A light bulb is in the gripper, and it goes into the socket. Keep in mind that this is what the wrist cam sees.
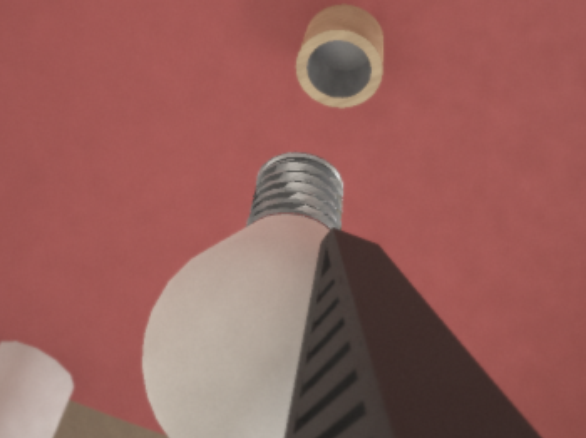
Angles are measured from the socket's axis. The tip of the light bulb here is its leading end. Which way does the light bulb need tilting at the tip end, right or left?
Right
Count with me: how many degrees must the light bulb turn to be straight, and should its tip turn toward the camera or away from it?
4 degrees, away from the camera.
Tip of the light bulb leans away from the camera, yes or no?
No
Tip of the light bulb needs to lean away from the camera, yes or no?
Yes
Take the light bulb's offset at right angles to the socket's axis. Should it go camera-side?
No.
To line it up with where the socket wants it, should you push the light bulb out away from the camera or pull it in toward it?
Push out
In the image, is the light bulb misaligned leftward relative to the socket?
Yes
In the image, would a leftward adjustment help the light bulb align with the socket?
No
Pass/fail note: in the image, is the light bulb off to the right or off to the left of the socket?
Off to the left
